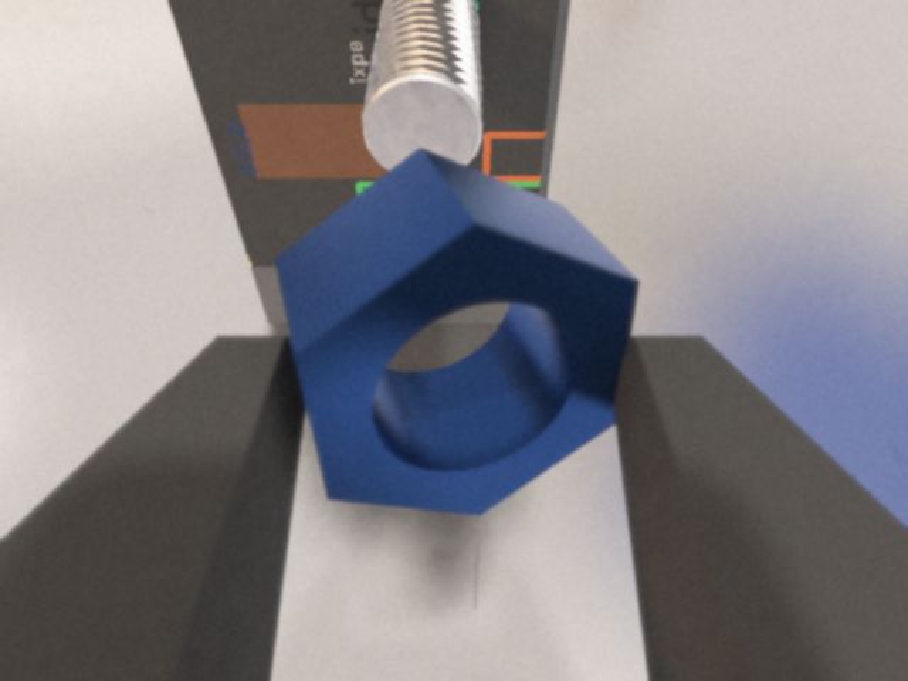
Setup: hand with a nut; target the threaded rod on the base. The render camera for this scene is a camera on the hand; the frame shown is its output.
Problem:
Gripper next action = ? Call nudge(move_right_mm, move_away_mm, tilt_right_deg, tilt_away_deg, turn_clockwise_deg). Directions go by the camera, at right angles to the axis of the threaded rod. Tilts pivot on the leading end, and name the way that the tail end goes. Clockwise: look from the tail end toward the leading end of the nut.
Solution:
nudge(-1.8, 3.4, -17, 13, 0)
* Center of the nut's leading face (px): (429, 300)
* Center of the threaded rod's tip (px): (422, 133)
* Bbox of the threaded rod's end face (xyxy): [365, 80, 478, 179]
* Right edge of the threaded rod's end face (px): (478, 137)
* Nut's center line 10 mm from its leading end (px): (463, 366)
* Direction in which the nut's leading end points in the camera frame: [-0.30, -0.57, 0.76]
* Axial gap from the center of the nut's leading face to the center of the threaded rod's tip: 33.5 mm
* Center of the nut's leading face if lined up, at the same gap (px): (409, 324)
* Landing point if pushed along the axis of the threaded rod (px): (437, 110)
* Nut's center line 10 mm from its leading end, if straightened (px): (426, 386)
